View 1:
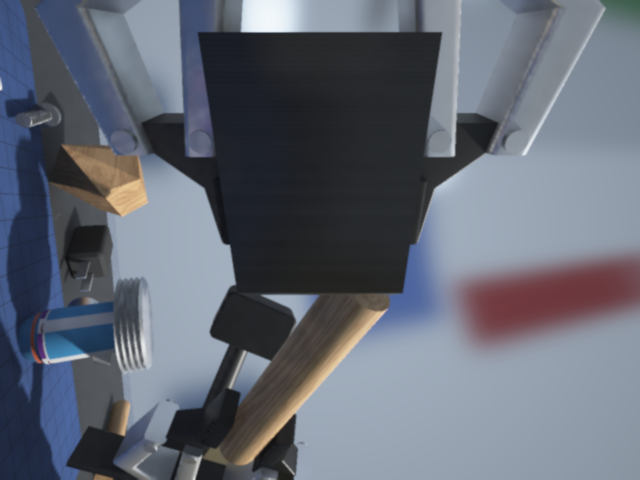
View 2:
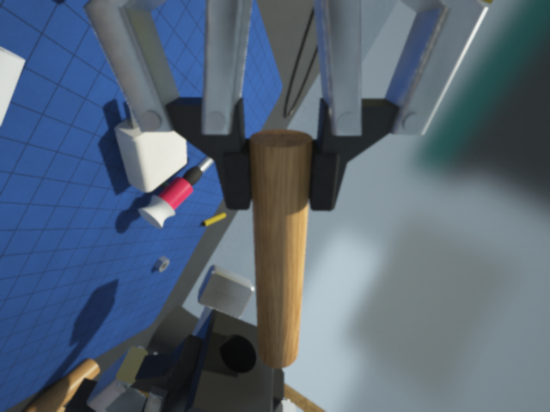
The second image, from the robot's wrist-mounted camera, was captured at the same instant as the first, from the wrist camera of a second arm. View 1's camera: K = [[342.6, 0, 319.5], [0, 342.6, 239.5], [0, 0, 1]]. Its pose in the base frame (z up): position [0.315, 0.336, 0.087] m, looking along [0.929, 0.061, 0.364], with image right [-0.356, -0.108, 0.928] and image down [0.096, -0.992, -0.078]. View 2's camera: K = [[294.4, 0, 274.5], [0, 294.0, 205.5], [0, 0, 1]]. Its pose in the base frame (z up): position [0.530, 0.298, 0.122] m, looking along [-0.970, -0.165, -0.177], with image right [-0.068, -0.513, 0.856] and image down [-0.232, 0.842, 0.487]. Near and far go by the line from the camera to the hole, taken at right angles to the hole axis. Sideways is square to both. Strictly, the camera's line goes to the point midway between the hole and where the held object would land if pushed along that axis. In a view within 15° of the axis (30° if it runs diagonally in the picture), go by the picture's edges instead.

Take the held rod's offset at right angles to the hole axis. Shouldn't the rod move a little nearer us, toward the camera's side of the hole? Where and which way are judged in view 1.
Yes
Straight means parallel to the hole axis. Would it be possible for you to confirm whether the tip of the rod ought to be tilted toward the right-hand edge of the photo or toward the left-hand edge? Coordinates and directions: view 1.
It ought to be tilted toward the left-hand edge.
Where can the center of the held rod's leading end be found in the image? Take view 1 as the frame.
(363, 286)
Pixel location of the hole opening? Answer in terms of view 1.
(314, 252)
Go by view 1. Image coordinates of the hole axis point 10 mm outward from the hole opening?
(314, 284)
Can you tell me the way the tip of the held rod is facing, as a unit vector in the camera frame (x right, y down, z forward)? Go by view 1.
[0.48, -0.74, -0.47]
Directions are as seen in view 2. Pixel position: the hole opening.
(238, 352)
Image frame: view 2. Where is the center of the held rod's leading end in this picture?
(278, 349)
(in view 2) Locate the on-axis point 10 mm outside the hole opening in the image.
(249, 338)
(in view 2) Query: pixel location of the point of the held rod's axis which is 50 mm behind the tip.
(279, 254)
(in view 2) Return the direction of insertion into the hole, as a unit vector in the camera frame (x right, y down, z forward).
[-0.49, 0.77, 0.41]
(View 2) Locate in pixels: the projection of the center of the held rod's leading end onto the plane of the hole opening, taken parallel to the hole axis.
(266, 363)
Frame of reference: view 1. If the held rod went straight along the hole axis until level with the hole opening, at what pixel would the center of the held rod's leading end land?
(366, 252)
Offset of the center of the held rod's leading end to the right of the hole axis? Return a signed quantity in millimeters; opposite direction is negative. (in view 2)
11.6
